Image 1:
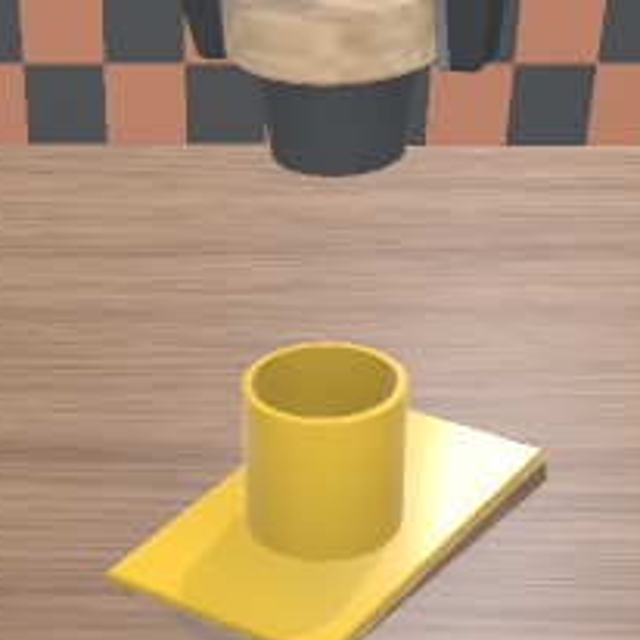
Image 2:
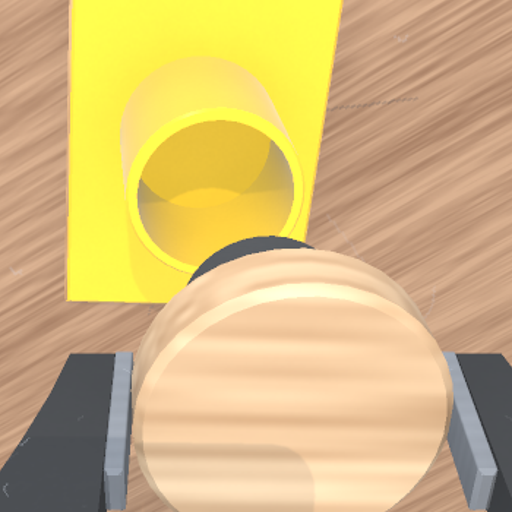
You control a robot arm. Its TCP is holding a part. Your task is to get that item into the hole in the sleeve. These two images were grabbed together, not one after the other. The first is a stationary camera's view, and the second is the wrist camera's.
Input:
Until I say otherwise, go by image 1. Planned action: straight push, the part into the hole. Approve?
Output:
No. Move the part 2.1 mm to the left and 0.9 mm nearer to the camera. Then slide it straight in.
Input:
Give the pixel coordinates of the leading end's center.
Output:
[338, 150]
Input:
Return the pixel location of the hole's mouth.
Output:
[324, 381]
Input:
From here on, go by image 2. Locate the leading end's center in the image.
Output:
[262, 311]
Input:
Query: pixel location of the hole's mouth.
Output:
[216, 197]
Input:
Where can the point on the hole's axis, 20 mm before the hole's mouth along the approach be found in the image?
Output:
[231, 251]
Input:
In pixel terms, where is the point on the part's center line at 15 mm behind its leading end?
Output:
[280, 375]
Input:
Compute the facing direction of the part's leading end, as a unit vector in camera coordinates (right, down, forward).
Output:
[-0.08, -0.55, 0.83]
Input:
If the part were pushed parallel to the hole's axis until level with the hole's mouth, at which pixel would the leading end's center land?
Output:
[224, 186]
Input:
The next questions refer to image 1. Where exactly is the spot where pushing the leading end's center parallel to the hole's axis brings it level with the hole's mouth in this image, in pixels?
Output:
[336, 378]
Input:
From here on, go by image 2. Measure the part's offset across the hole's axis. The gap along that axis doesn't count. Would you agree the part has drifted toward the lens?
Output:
Yes
